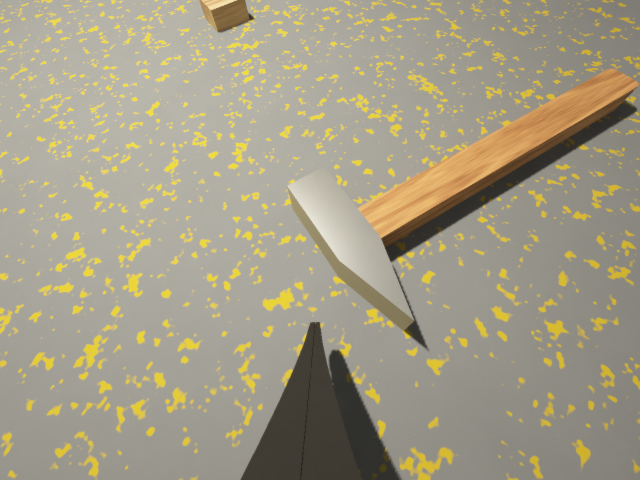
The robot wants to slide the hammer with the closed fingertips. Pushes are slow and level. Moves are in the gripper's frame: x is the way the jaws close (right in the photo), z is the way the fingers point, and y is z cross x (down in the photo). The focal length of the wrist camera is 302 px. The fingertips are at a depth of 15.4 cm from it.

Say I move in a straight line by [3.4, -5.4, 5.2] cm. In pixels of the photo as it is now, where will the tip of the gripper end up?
[370, 203]

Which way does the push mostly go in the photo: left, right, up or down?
up

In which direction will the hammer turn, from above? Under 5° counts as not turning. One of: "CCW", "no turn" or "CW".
no turn

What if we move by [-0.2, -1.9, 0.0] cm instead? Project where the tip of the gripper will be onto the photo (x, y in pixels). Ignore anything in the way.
[310, 294]

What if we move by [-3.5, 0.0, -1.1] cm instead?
[242, 343]

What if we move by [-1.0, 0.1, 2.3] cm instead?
[300, 307]
